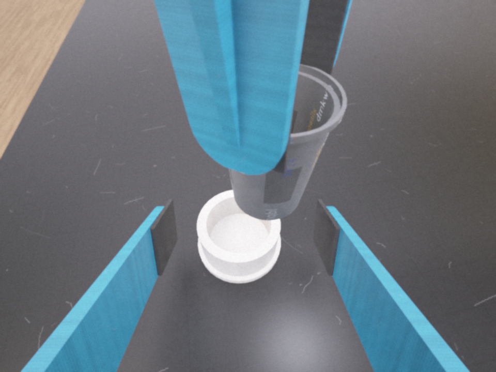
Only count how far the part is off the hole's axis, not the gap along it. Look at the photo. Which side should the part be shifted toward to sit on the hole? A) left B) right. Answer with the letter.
A
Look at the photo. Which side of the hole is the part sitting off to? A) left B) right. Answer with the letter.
B
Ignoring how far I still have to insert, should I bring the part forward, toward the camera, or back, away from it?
I should bring it back.
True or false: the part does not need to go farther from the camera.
False
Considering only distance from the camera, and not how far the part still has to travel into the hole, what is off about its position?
It is too close to the camera
